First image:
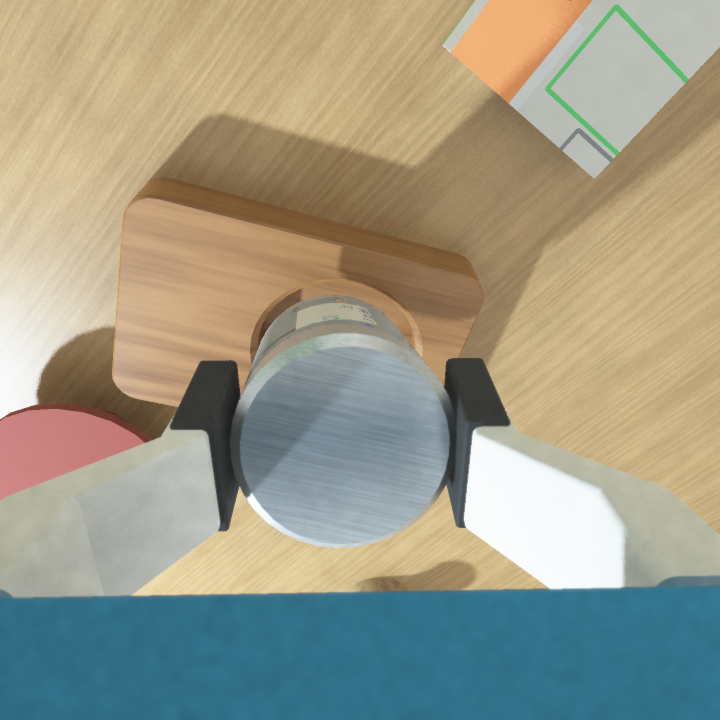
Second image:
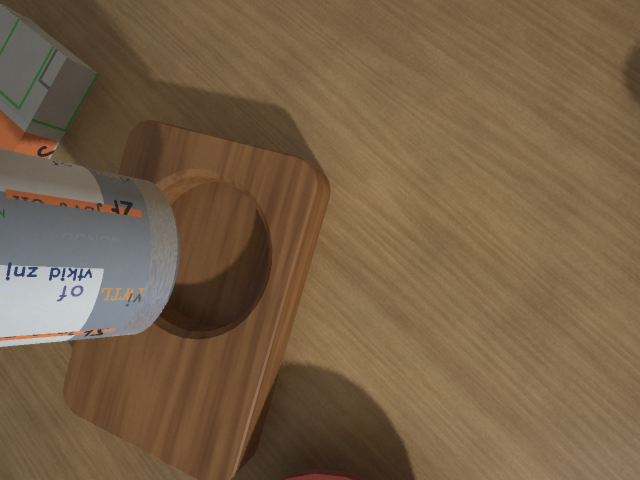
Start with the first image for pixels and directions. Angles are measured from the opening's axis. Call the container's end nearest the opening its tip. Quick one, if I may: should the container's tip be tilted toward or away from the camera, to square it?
Toward
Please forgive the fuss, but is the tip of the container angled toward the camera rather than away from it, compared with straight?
No
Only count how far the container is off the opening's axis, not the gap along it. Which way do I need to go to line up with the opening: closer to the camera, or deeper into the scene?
Deeper into the scene.
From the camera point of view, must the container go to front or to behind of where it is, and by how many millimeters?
To behind, 6.6 mm
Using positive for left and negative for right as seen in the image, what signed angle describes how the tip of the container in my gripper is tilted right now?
2.8°
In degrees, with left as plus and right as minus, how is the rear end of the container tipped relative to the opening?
-2.8°
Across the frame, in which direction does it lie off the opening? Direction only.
left
